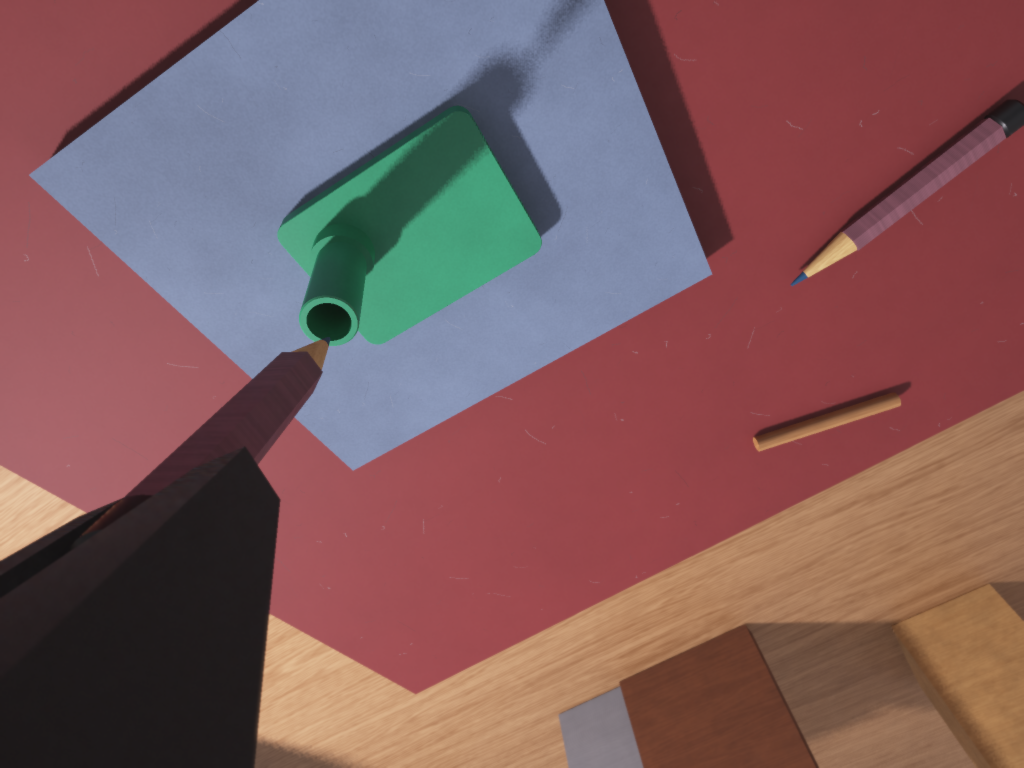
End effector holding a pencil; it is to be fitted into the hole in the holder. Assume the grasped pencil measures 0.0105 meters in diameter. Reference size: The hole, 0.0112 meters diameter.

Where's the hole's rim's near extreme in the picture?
(333, 303)

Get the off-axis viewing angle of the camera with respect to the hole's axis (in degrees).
31

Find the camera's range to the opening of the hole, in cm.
16.1 cm

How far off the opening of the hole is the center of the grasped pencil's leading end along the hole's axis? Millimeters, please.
6.6 mm

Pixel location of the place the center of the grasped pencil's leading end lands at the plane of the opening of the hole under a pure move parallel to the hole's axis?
(331, 325)

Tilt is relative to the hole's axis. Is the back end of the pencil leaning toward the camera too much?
Yes

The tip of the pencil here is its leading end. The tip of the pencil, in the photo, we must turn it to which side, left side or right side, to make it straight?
left

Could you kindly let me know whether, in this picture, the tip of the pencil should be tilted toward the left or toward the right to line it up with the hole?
The tip should be tilted toward the left.

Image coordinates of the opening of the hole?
(329, 322)

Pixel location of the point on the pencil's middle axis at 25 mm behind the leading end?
(297, 372)

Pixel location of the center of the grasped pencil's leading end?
(328, 338)

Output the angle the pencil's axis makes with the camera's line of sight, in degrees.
22

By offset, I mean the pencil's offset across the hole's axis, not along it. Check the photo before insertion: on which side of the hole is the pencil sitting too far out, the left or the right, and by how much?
The right, 0.6 mm

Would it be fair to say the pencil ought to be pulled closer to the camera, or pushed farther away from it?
pulled

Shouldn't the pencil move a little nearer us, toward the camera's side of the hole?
Yes
